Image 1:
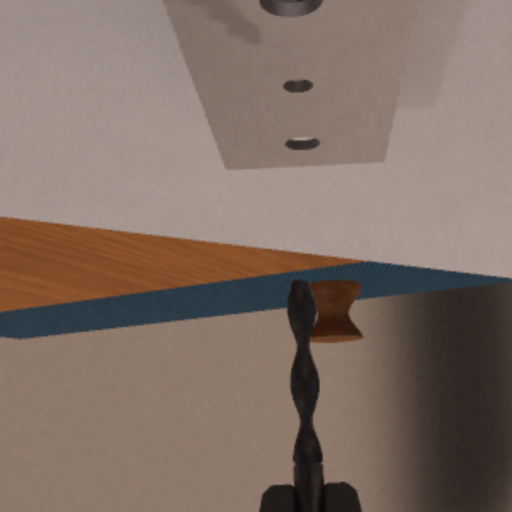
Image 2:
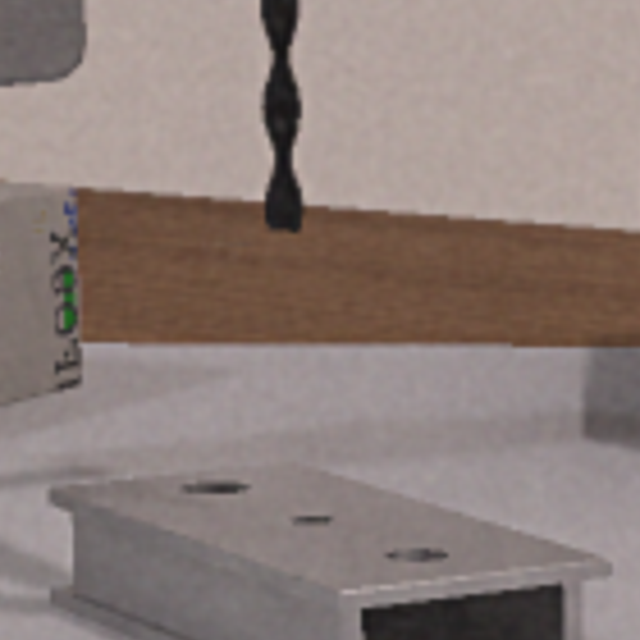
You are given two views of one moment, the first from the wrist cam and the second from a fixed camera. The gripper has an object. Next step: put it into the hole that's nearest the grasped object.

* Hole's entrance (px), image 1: [298, 85]
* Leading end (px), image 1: [300, 282]
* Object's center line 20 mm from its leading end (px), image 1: [305, 395]
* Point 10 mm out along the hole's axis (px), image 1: [300, 137]
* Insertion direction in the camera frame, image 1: [-0.04, -0.99, 0.11]
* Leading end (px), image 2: [284, 230]
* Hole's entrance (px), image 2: [311, 520]
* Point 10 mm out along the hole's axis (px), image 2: [310, 445]
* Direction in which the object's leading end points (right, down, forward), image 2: [0.01, 0.97, 0.23]
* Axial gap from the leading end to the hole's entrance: 38.1 mm
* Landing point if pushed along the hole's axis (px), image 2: [290, 515]
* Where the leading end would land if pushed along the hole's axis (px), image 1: [291, 75]
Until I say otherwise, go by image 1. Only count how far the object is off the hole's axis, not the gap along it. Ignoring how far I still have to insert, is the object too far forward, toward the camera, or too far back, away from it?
It's too far forward.
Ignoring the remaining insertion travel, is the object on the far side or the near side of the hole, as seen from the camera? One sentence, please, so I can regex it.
It is on the near side.
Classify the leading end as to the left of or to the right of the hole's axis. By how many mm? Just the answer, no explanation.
Left, 1.1 mm
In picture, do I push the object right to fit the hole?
Yes
